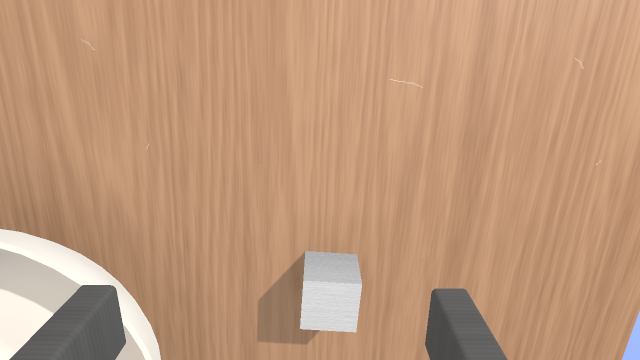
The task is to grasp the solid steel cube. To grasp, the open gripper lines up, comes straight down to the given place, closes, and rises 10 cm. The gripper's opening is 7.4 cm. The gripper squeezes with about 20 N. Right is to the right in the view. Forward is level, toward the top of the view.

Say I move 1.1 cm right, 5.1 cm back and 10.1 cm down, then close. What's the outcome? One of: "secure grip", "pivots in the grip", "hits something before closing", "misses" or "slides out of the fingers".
secure grip

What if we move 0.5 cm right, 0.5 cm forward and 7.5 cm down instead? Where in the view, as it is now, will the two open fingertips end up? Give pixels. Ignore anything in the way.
[216, 188] and [393, 190]

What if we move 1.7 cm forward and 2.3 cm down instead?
[151, 213] and [411, 216]

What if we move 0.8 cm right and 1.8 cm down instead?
[180, 274] and [440, 276]

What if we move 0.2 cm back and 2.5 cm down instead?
[163, 267] and [407, 269]

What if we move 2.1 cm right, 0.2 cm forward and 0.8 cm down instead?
[218, 286] and [502, 289]

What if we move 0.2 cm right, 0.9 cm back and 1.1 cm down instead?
[152, 315] and [420, 318]
